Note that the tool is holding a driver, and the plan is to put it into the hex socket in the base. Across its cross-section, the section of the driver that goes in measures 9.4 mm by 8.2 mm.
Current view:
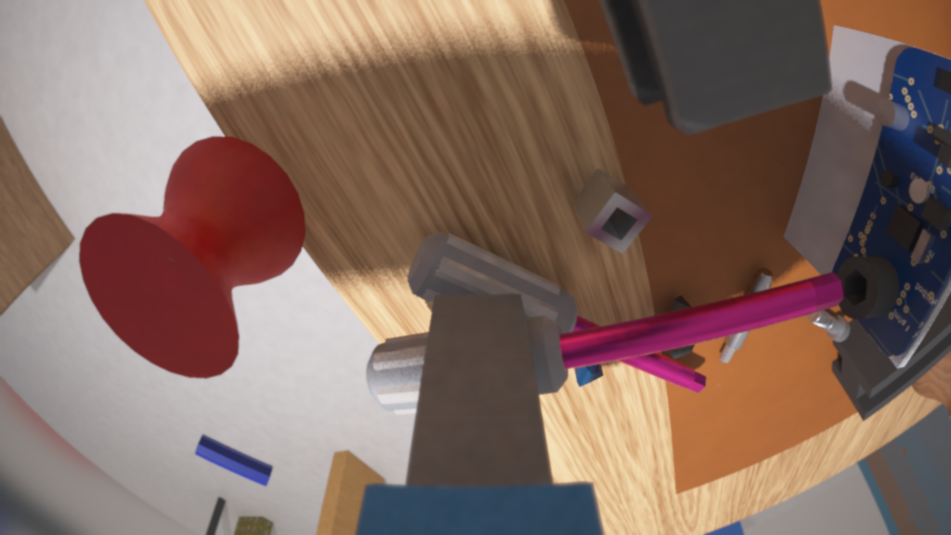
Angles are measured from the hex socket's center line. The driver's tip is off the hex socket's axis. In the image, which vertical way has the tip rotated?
Up

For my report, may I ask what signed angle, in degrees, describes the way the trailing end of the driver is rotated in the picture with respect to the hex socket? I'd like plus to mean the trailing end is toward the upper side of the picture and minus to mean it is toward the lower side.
-10°

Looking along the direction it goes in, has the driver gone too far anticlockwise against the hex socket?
Yes

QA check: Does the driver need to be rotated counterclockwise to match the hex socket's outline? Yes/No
No

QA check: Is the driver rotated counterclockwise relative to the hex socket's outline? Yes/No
Yes

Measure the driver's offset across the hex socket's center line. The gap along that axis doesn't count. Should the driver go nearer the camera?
Yes

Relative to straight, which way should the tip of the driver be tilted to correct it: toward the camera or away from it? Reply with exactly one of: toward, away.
away

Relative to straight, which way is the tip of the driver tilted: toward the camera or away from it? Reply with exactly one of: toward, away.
toward
